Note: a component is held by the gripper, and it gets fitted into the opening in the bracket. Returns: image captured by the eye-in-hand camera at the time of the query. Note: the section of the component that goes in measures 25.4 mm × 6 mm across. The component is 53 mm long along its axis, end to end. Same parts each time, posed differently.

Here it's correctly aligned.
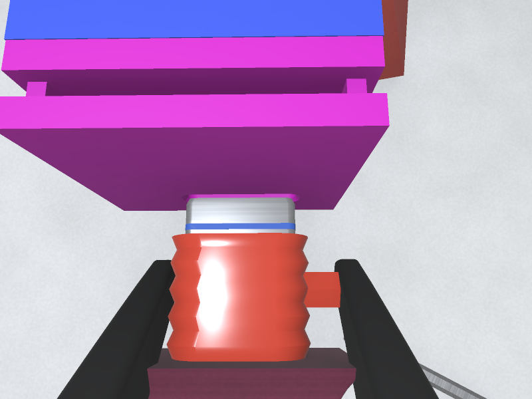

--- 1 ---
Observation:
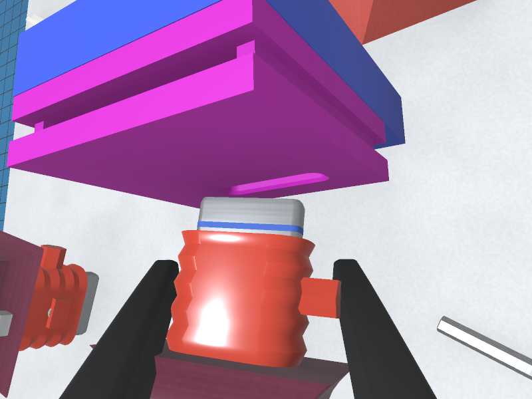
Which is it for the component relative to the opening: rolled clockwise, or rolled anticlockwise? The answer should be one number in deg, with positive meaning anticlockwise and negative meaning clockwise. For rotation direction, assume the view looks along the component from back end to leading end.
-13.7

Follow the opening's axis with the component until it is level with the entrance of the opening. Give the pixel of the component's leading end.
x=252, y=188

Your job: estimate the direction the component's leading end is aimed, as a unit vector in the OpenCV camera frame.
[0.11, -0.97, 0.24]

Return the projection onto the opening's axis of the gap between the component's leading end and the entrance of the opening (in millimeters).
3 mm

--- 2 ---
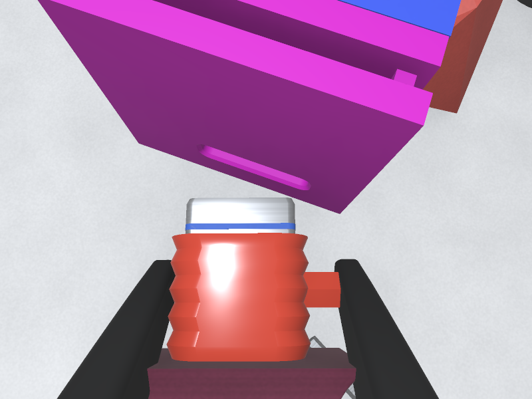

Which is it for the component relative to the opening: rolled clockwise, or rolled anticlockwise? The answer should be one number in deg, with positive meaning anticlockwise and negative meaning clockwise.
+2.3

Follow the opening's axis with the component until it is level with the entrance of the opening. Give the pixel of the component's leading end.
x=251, y=173

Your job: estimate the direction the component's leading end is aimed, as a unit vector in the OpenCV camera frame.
[0.00, -0.97, 0.23]

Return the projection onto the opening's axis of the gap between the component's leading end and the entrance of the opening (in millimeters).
7 mm

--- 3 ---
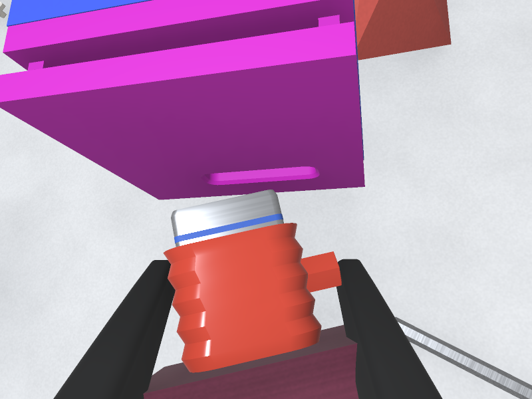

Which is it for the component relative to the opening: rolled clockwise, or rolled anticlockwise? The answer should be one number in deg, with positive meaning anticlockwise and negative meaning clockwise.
-13.0

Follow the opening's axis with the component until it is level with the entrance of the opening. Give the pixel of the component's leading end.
x=224, y=180

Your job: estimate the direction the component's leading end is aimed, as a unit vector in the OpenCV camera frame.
[-0.22, -0.95, 0.21]

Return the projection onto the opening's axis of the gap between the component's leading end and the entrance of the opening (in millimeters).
5 mm

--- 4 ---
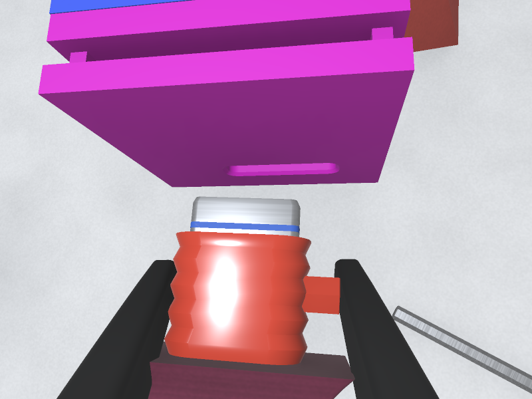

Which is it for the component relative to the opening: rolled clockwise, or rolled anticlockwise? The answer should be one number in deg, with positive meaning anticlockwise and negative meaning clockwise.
-2.1

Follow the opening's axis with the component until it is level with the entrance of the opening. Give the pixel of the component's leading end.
x=247, y=170

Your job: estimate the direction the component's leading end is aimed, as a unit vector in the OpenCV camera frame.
[0.06, -0.97, 0.23]

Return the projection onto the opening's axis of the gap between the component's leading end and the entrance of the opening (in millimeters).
7 mm
